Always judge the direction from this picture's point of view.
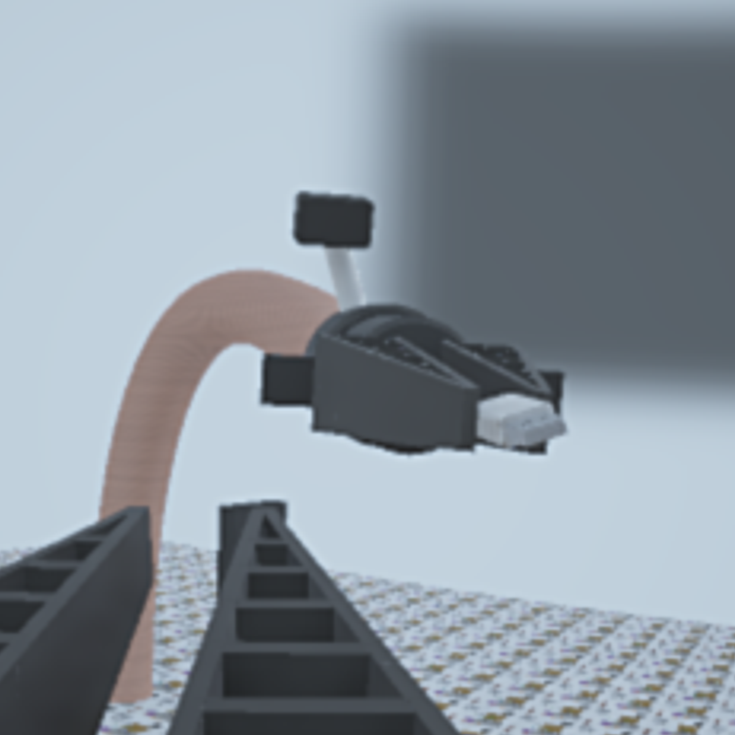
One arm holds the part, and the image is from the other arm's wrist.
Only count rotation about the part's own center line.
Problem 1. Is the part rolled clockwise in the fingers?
no
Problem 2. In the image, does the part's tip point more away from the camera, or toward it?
toward
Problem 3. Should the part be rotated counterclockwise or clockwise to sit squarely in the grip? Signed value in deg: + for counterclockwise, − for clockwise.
-19
